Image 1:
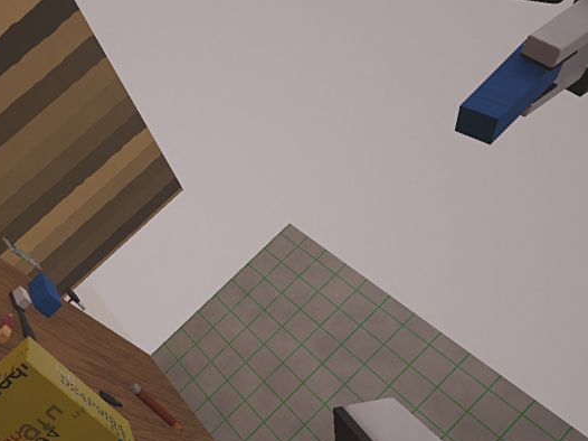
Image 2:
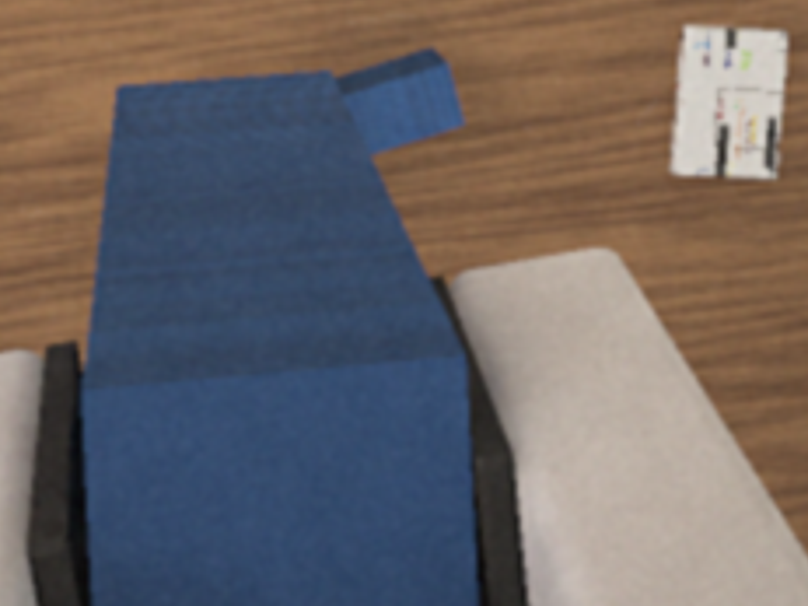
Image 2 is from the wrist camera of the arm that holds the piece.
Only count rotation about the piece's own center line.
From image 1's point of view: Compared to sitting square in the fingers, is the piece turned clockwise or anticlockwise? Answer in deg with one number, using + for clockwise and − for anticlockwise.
-5
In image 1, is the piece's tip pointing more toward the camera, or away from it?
Toward
